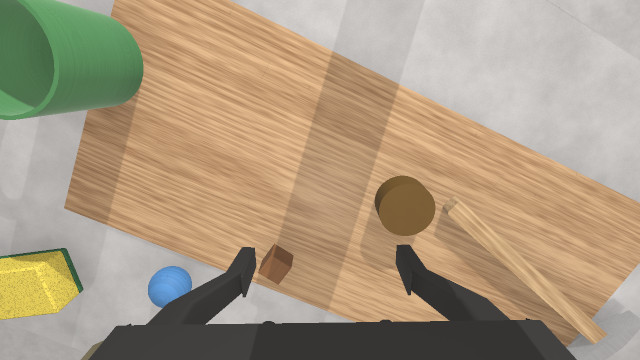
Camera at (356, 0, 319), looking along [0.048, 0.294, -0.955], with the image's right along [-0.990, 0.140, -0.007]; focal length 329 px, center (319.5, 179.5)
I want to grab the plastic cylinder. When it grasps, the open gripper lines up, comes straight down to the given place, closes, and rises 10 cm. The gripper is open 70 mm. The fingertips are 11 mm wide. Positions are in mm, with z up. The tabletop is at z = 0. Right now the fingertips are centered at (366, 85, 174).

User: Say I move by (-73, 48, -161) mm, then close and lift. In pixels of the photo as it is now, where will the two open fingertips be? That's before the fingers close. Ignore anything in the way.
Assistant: (367, 205) and (437, 204)

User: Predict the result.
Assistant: It's held firmly, and lifts cleanly.
